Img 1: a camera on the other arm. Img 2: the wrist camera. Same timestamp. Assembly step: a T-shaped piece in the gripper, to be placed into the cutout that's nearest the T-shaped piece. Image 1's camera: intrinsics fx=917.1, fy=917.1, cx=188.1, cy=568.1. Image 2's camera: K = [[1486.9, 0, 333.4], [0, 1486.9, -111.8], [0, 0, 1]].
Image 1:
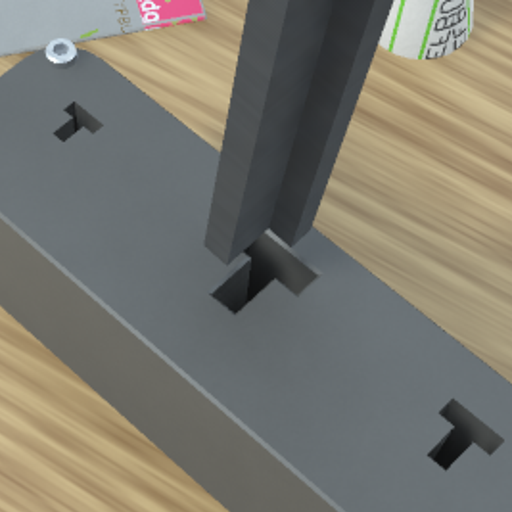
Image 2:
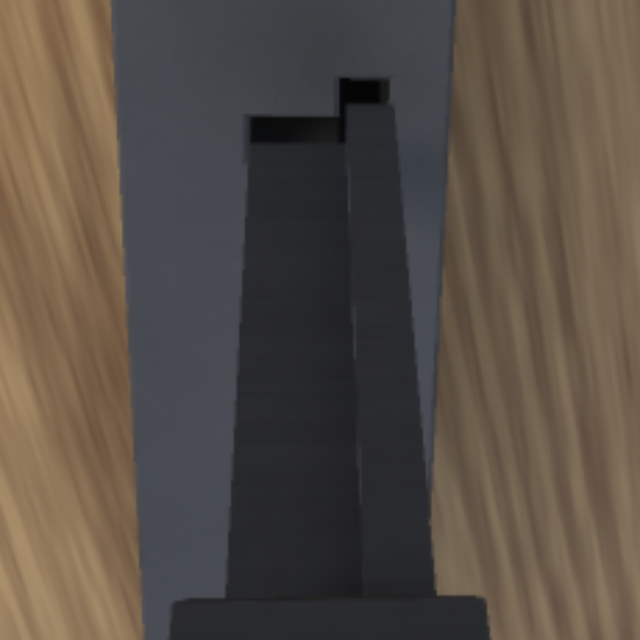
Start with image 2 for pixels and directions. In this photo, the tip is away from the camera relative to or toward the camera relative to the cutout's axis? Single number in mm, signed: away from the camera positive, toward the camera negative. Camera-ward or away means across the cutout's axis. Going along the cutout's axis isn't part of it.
-3.3
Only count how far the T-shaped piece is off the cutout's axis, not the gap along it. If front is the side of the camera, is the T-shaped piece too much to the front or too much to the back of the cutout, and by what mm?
Too much to the front, 3.3 mm.
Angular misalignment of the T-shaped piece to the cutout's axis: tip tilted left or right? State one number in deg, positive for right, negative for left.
-1.1
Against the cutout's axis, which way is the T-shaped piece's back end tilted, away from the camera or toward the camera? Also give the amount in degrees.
away, 5.4 degrees
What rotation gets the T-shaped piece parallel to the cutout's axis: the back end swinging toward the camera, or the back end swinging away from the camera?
toward
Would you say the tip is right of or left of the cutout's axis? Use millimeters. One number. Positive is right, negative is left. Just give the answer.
+0.4
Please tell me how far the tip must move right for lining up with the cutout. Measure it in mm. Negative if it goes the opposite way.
-0.4
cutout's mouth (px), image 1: (254, 274)
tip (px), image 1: (245, 230)
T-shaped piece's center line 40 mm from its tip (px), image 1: (293, 39)
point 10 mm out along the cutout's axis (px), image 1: (259, 237)
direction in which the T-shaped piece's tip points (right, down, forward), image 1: [-0.09, 0.25, 0.96]
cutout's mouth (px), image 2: (318, 141)
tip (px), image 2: (321, 157)
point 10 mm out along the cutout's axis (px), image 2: (317, 192)
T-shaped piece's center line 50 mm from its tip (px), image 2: (327, 559)
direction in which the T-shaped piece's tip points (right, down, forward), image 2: [-0.02, -0.48, 0.88]
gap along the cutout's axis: 8.3 mm
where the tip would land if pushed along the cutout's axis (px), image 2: (321, 116)
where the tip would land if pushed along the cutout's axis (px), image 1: (242, 261)
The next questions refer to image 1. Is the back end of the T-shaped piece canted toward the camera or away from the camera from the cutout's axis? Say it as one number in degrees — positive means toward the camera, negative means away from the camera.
+2.4
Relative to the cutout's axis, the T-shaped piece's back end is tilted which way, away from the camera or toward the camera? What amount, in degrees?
toward, 2.4 degrees
